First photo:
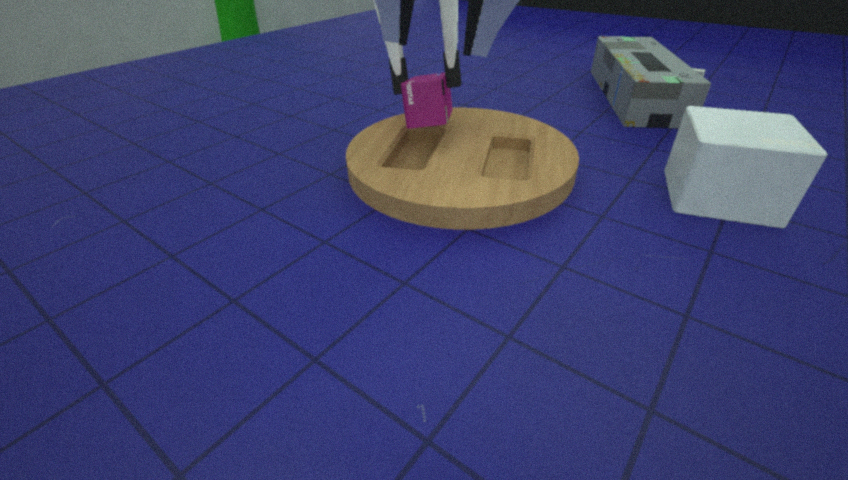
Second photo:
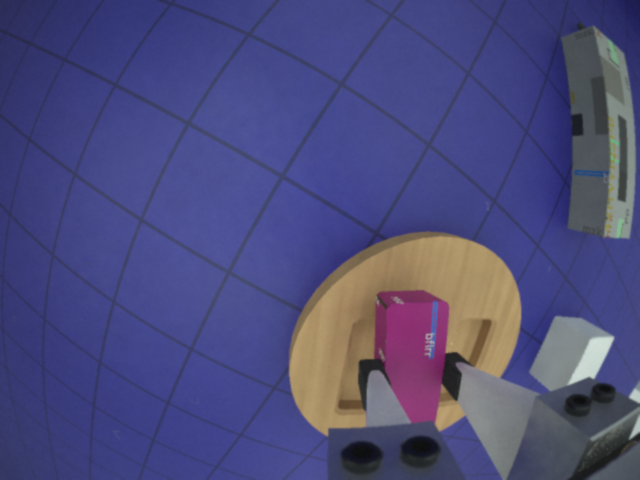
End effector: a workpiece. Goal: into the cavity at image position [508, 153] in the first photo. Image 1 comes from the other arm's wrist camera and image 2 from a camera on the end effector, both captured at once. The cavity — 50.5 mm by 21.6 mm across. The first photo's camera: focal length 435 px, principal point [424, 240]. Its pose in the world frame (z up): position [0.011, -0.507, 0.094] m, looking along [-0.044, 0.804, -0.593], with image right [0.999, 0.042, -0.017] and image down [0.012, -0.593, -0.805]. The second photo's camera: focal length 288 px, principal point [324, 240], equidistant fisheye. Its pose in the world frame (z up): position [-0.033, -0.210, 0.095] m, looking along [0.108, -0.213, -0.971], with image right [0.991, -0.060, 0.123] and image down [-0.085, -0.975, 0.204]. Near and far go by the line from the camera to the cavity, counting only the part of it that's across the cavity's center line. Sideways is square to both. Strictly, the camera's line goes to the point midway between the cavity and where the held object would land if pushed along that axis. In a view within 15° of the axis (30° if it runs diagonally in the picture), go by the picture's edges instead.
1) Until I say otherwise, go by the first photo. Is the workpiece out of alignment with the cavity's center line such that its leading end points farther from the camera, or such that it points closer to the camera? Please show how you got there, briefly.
If it were straight, the workpiece would be seen about 69° from end-on
It's seen about 82° from end-on
Its rear end leans 82 - 69 = 13° farther from the camera, so its leading end points closer to the camera
Answer: Closer

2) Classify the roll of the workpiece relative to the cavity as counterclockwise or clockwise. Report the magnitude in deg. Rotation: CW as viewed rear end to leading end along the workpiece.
Counterclockwise, 8 deg

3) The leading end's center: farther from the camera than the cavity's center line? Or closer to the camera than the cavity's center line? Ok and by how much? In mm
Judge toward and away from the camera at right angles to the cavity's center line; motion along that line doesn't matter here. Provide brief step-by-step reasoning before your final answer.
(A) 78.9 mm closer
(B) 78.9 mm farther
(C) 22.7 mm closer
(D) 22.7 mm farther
The first photo: leading end at [431, 118], cavity at [508, 153]
The second photo: leading end at [399, 351], cavity at [463, 366]
Let g be the gap along the axis, d the offset away from the first photo's camera, and s the offset to the right in the first photo
s ≈ -41.1 mm
In the first photo it looks 15.9 mm out along the axis: 0.91 g + 0.42 d + 0.04 s = 15.9
In the second photo it looks -21.3 mm out along the axis: 0.77 g - 0.46 d + 0.43 s = -21.3
Solving: g = 8.8 mm, d = 22.7 mm
Answer: D

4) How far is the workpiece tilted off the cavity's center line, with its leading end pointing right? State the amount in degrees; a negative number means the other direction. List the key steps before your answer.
Leading end at [431, 118]
20 mm back along its center line: [426, 80]
If it were straight, that would be at [431, 81]
The difference has a component of 5.1 px left
At about 1.9 px/mm, that's 5.1 / 1.9 = 2.7 mm
Its rear end leans asin(2.7 / 20) = 8° that way, so its leading end points right
Answer: 8

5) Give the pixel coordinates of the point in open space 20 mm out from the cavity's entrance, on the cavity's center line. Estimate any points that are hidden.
[512, 115]

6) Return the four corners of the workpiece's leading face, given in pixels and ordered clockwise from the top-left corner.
[419, 113], [452, 109], [446, 124], [406, 129]

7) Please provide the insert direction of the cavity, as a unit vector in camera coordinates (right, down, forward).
[0.02, 0.80, 0.59]

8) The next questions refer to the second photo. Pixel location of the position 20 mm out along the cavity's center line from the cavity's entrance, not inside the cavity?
[484, 389]

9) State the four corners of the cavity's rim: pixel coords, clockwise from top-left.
[461, 322], [495, 320], [463, 400], [430, 405]

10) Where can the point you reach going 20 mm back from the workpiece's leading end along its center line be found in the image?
[413, 373]

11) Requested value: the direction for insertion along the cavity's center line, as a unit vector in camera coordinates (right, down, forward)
[-0.12, -0.20, 0.97]

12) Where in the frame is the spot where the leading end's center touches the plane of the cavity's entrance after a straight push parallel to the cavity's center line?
[392, 340]

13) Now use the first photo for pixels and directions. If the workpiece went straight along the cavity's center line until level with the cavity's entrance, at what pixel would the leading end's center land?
[431, 134]

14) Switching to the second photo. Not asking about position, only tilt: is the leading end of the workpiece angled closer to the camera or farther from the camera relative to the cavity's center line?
Farther

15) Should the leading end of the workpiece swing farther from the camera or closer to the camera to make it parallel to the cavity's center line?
Closer
